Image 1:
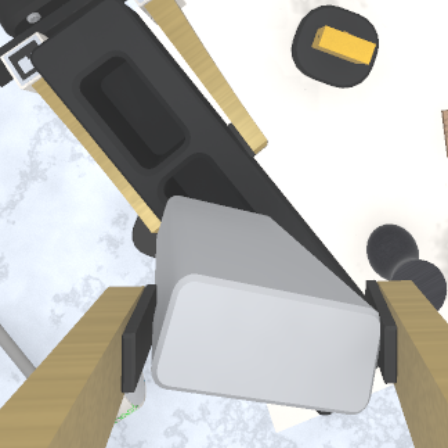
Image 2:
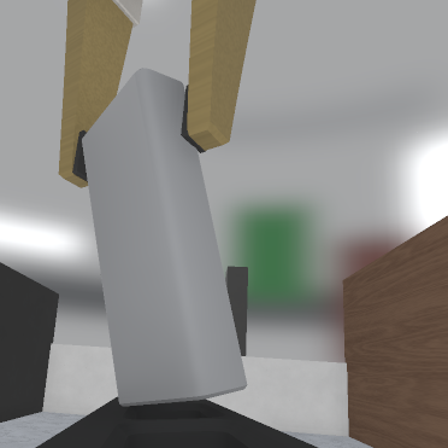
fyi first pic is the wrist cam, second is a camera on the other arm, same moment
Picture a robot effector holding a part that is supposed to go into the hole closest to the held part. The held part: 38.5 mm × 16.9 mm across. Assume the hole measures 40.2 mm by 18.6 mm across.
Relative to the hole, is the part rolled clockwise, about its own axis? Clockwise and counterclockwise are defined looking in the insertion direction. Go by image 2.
No

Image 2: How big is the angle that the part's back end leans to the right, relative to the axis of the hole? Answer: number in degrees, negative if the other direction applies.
-9

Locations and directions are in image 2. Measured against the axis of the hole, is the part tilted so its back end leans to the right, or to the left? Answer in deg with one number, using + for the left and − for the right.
9

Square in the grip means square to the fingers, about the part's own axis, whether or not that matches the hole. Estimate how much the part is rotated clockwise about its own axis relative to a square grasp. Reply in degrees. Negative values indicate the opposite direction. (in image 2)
15

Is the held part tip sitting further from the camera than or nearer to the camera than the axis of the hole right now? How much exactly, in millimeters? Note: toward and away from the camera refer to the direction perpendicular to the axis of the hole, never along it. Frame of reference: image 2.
4.0 mm further

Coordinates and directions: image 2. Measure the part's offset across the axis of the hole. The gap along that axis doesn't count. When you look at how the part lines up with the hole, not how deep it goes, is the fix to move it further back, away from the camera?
No

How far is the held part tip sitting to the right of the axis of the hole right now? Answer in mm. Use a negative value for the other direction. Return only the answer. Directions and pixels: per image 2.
2.2

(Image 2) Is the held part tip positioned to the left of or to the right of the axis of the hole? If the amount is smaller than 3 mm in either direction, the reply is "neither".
neither
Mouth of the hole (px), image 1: [215, 215]
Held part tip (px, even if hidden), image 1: [216, 230]
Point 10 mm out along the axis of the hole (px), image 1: [215, 224]
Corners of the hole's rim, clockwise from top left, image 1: [157, 189], [200, 153], [271, 240], [230, 277]
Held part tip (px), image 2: [178, 398]
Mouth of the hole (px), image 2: [170, 409]
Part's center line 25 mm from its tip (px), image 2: [162, 307]
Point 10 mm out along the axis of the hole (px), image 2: [169, 369]
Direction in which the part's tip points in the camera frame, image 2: [0.17, 0.96, -0.22]
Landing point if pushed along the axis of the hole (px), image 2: [178, 408]
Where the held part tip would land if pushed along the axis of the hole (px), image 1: [216, 228]
